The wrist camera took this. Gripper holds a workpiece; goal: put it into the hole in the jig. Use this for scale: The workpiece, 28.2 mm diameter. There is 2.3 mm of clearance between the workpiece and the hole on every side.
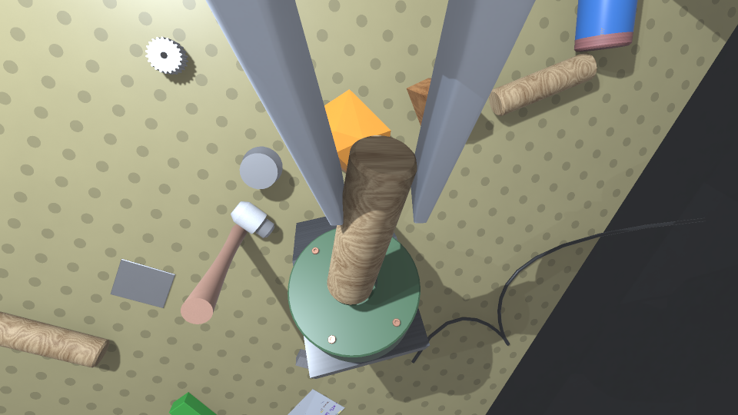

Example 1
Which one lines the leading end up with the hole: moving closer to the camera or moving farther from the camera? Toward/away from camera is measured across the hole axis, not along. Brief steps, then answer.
Leading end at (349, 284), hole at (352, 280)
Gap along the axis ≈ 13.7 mm
Pushed straight in, it lands at (351, 290)
Its miss has a component of 9.4 px closer to the camera
Scale that way ≈ 1.5 px/mm
Offset = 9.4 / 1.5 = 6.3 mm
Final answer: farther
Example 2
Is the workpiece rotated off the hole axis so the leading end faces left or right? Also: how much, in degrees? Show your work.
Leading end at (349, 284)
50 mm back along its center line: (363, 235)
If it were straight, that would be at (342, 257)
The difference has a component of 24.8 px right
At about 2.01 px/mm, that's 24.8 / 2.01 = 12.3 mm
Its tail end leans asin(12.3 / 50) = 14° that way, so its leading end points left
Final answer: left, 14°
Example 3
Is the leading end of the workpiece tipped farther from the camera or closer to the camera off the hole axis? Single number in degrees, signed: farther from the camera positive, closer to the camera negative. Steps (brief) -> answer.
Leading end at (349, 284)
50 mm back along its center line: (363, 235)
If it were straight, that would be at (342, 257)
The difference has a component of 18.5 px farther from the camera
At about 1.87 px/mm, that's 18.5 / 1.87 = 9.9 mm
Its tail end leans asin(9.9 / 50) = 11° that way, so its leading end points closer to the camera
Final answer: -11
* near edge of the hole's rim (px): (358, 304)
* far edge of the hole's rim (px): (347, 257)
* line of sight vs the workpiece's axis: 31°
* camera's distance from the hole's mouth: 23.4 cm
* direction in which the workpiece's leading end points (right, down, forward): [-0.18, 0.66, 0.73]
